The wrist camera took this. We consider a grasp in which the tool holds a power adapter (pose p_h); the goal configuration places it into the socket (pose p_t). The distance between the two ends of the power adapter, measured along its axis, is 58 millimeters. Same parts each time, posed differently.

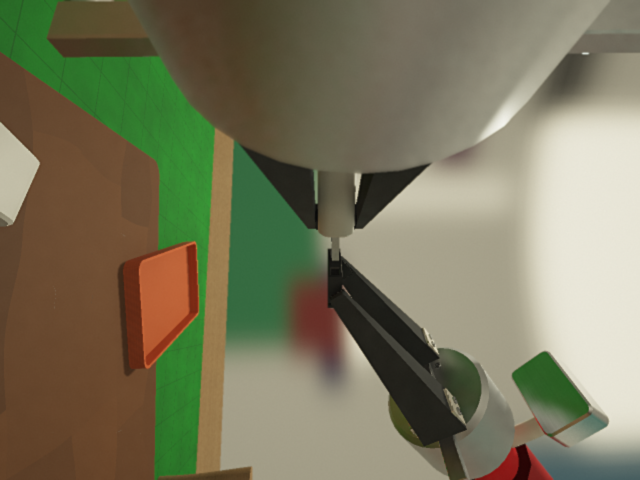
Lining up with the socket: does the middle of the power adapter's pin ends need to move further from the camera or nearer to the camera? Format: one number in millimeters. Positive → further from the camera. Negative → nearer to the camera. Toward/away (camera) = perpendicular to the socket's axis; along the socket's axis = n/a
0
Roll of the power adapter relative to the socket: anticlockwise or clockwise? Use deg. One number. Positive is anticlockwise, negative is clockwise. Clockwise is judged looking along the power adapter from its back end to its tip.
0
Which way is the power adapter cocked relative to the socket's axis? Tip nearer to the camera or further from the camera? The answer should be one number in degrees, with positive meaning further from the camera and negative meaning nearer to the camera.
0
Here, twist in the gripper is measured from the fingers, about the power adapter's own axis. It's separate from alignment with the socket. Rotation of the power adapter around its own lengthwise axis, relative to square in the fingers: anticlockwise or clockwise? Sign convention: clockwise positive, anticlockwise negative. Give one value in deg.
0
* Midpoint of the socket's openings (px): (334, 261)
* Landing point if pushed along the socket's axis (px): (334, 261)

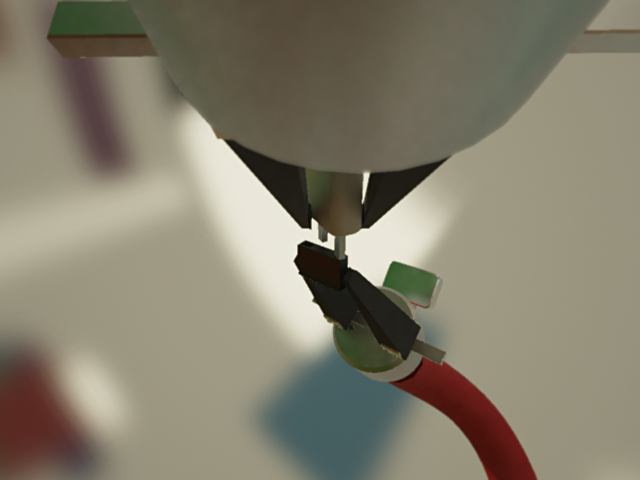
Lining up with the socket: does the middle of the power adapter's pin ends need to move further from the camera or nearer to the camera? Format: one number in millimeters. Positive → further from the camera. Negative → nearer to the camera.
2
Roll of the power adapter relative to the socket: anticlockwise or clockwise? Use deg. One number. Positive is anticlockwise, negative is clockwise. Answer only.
-27
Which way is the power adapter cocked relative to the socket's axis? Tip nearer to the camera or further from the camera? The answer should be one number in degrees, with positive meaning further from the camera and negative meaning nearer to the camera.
0
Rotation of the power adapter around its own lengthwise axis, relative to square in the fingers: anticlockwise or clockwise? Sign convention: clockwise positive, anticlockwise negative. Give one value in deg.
-26
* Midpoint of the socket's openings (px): (321, 249)
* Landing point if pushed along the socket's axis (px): (330, 251)

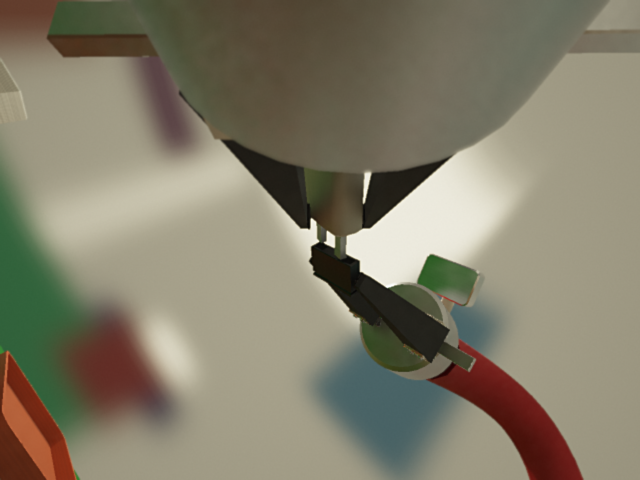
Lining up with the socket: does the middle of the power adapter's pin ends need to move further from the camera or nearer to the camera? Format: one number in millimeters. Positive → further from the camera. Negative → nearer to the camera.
-3
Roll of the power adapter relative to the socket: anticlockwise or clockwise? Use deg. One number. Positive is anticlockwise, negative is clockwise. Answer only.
-15
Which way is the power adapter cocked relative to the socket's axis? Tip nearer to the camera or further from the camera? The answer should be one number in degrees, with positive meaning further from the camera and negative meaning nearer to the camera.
-4
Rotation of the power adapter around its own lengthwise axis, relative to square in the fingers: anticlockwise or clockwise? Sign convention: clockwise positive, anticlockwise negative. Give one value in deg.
-29
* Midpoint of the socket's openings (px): (334, 252)
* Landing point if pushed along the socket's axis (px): (330, 249)

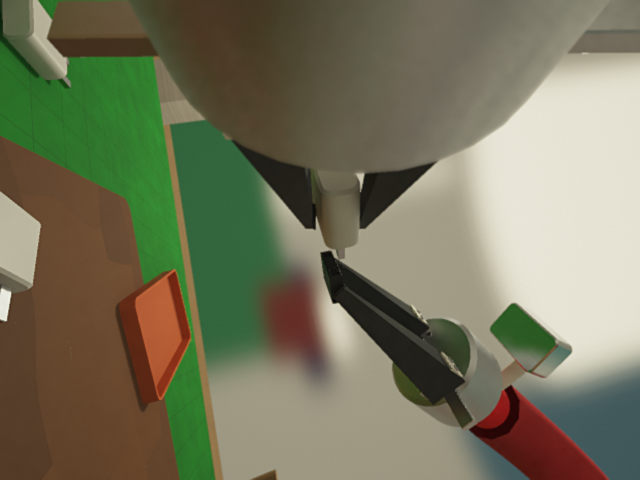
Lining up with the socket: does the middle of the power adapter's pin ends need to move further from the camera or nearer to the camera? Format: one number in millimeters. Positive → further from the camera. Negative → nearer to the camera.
16
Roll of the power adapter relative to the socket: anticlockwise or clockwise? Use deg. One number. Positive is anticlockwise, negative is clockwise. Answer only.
1
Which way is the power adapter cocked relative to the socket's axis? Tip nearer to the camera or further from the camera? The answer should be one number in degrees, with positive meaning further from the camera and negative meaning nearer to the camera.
21
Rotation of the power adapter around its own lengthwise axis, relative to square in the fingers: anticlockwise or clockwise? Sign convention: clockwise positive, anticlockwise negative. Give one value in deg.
-13
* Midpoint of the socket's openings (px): (330, 262)
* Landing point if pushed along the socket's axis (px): (339, 274)

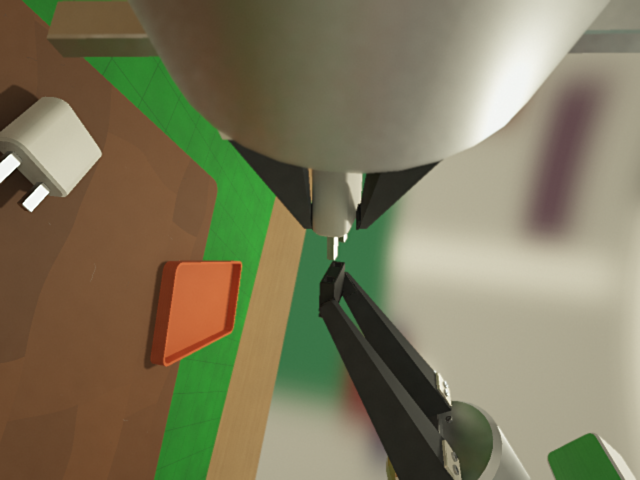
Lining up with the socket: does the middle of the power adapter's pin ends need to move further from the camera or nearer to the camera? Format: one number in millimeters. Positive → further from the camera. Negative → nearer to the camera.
-3
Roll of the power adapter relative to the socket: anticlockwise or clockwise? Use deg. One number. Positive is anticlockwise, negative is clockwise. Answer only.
-4
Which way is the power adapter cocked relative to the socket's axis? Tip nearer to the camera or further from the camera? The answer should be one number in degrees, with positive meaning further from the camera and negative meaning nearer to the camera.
9
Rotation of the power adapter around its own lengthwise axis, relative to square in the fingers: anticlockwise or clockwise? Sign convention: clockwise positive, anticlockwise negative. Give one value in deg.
17
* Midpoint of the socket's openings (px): (333, 271)
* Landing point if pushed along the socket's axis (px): (336, 269)

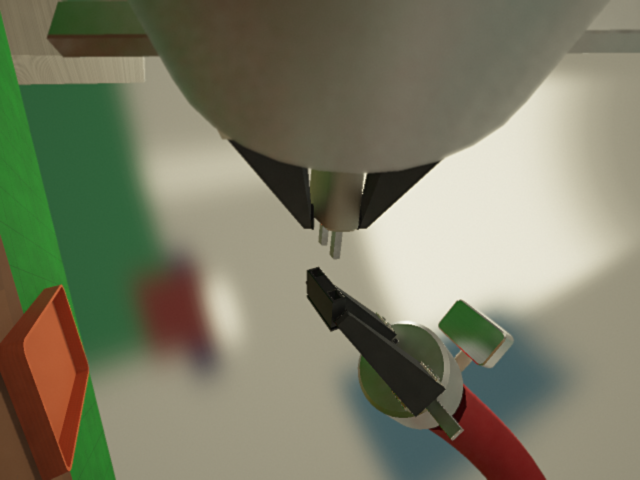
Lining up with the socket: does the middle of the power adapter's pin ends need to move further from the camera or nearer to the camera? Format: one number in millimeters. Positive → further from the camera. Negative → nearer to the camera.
-12
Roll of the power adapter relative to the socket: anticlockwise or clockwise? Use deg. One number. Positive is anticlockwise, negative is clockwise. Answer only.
-11
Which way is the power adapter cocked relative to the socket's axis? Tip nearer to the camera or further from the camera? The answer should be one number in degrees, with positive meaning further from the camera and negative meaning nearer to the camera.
-14
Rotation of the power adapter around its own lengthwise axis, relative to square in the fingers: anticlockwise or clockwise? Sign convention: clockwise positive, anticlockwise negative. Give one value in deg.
-18
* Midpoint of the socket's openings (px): (325, 283)
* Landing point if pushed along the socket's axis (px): (327, 270)

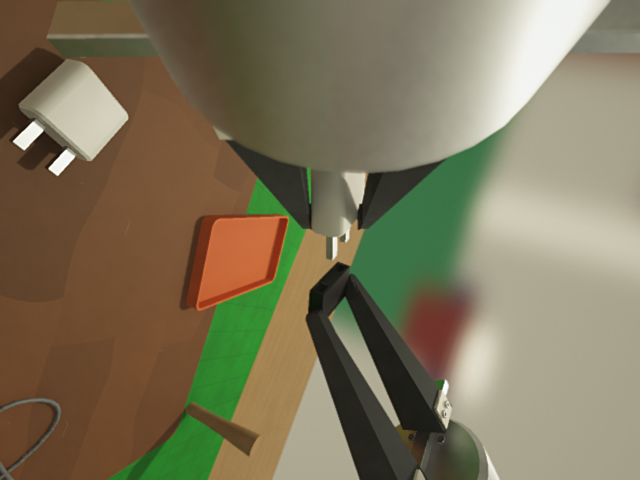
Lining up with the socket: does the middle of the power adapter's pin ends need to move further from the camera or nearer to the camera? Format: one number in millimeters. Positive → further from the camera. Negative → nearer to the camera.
-20
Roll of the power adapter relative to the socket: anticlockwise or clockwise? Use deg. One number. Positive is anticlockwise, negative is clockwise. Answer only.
6
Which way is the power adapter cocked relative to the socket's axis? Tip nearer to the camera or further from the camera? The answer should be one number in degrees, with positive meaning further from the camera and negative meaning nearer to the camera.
-2
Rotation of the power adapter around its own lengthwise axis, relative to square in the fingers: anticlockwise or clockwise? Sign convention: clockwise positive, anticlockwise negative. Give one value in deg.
22
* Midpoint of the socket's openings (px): (331, 276)
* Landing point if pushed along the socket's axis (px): (336, 257)

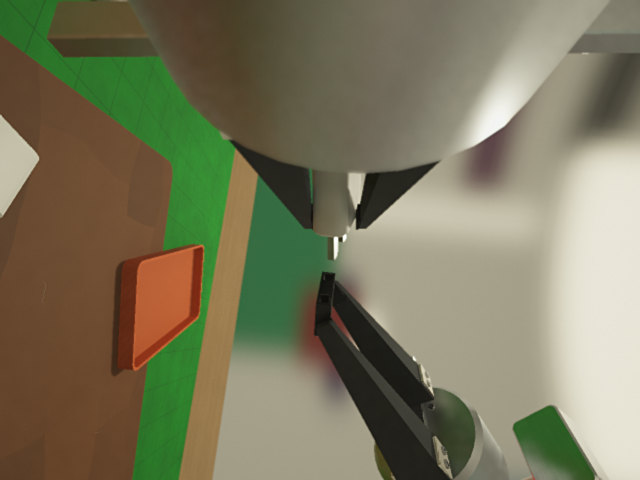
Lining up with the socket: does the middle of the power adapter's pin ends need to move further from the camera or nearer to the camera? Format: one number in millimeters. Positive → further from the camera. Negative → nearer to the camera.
-16
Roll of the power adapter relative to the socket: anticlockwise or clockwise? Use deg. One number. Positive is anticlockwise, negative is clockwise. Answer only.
-11
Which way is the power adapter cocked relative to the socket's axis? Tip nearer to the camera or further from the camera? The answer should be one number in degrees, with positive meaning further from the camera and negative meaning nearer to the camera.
2
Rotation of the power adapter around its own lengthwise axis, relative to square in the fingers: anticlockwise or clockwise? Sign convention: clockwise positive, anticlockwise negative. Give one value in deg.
16
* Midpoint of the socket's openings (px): (326, 286)
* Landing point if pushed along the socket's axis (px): (334, 272)
